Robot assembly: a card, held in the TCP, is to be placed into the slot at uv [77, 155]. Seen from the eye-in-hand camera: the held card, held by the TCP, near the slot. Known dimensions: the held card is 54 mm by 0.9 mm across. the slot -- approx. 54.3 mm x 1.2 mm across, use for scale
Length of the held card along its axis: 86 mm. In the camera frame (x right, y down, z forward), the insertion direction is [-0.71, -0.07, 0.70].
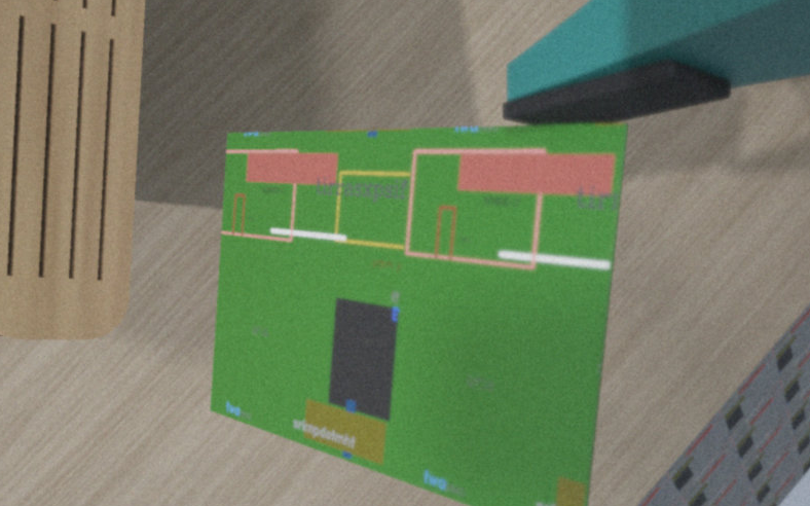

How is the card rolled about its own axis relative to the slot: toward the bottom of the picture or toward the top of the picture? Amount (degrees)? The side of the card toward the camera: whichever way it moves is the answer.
Down, 1.4 deg
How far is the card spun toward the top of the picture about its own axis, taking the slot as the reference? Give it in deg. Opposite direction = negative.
-1.4
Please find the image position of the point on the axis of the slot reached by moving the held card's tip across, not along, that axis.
[167, 141]
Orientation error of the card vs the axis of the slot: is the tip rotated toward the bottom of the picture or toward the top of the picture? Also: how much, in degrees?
Up, 3.5 deg
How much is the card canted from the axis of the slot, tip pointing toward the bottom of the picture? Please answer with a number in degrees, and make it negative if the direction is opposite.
-3.5
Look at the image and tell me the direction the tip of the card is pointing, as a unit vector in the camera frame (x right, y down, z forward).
[-0.76, -0.13, 0.64]
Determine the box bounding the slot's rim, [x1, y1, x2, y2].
[68, 35, 86, 274]
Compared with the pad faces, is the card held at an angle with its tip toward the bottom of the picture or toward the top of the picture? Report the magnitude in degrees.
Up, 7.2 deg
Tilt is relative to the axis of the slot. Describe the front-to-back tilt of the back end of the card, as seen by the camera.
Leaning away from the camera
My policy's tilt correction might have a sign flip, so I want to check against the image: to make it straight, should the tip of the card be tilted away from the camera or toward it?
The tip should be tilted away from the camera.
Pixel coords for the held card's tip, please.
[220, 273]
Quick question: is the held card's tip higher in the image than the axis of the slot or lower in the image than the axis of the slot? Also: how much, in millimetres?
Lower, 25 mm
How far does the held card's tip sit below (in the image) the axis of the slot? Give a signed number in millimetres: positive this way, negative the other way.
+25
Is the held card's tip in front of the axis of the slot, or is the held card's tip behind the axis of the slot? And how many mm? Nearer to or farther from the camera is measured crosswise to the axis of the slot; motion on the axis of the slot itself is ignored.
Behind, 9 mm
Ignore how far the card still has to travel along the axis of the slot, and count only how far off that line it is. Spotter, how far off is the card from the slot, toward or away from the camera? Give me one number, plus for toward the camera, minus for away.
-9 mm
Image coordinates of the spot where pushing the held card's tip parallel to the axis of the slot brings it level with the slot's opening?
[126, 266]
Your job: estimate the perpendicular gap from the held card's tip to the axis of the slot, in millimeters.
26 mm
